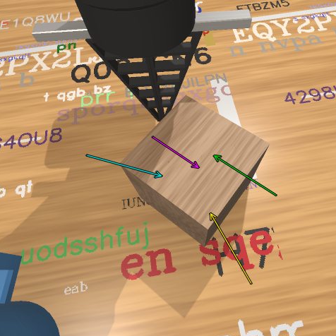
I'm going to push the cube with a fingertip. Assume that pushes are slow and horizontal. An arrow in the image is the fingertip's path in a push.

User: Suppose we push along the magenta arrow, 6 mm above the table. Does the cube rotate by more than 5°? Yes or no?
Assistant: Yes
